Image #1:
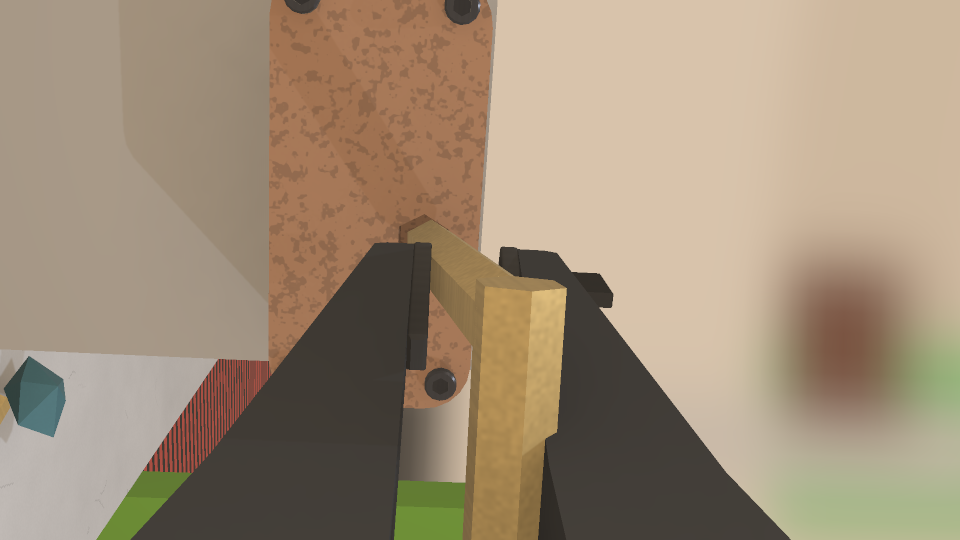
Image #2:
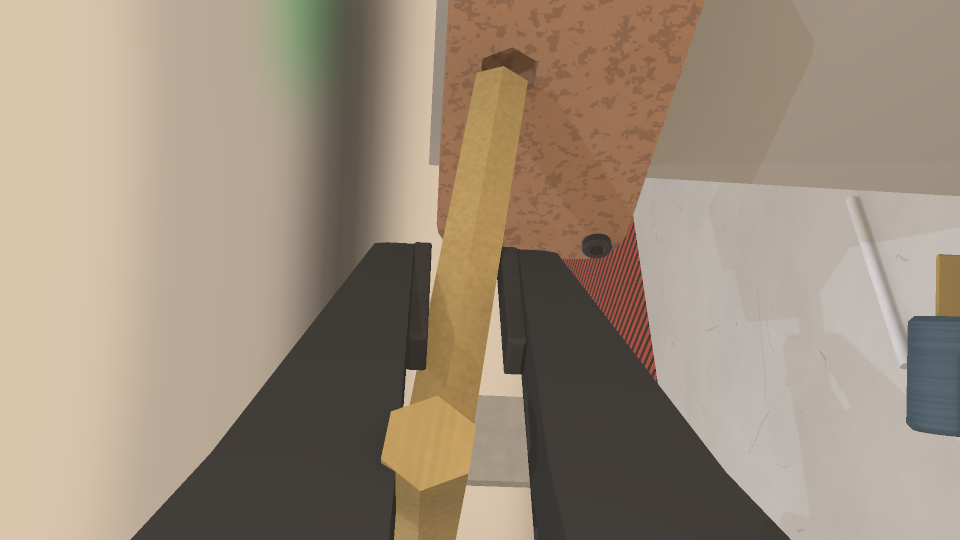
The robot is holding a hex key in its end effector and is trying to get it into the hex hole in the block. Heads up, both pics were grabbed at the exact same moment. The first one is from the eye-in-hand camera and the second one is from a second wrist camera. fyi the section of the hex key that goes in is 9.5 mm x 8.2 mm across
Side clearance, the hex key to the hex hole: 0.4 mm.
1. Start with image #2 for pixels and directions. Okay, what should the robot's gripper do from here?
Tilt the hex key's rear end 8° right and 6° towards the camera, pivoting on its tip. Shift the hex key 1 mm right. Then slide it straight in.
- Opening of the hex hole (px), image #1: x=422, y=241
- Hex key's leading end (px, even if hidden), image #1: x=429, y=245
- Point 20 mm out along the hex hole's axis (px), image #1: x=420, y=269
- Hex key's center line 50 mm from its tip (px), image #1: x=481, y=295
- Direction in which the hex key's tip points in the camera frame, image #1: [-0.18, -0.15, 0.97]
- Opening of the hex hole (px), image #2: x=508, y=73
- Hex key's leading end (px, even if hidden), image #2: x=501, y=84
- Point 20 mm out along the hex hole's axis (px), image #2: x=511, y=160
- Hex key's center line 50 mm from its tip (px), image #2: x=451, y=364
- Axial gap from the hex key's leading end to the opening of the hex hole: 3 mm
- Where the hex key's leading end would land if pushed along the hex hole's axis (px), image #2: x=501, y=73
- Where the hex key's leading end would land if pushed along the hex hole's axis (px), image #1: x=429, y=241

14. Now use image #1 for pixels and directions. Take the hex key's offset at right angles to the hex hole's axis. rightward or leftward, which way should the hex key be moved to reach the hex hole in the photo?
leftward

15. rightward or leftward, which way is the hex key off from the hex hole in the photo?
rightward
